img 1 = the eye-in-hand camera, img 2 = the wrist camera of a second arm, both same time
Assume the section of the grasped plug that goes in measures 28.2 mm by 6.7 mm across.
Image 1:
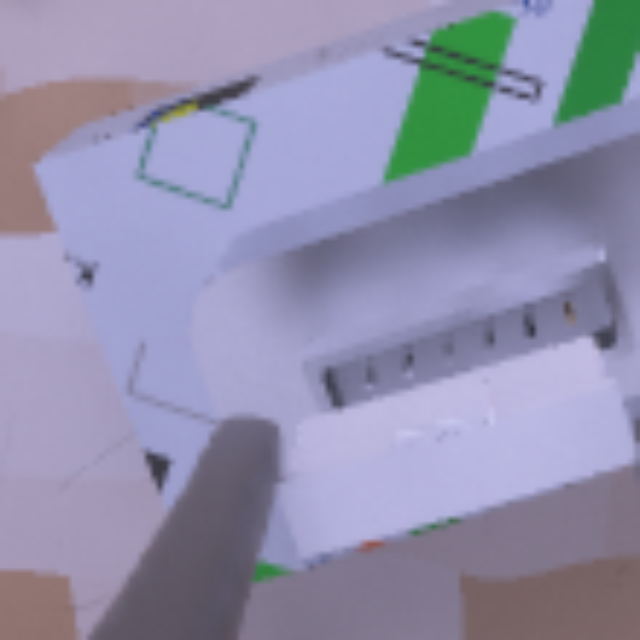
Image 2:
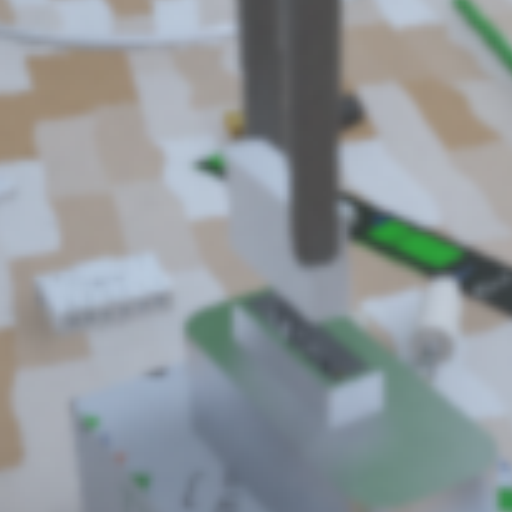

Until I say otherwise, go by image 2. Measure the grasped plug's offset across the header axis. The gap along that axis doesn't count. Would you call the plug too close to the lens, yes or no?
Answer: No
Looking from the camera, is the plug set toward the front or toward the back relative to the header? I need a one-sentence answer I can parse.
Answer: It is set toward the back.
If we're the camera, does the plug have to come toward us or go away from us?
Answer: toward us
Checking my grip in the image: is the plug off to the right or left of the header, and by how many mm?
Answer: Left, 2.5 mm
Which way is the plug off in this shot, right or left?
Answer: It's off to the left.
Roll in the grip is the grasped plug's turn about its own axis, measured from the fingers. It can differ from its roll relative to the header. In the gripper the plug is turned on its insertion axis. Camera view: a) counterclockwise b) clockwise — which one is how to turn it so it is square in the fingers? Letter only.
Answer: b
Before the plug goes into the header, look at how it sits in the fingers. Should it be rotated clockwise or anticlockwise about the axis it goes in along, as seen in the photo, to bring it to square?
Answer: It should be rotated clockwise.
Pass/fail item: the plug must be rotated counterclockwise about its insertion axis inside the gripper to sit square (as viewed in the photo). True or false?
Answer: False
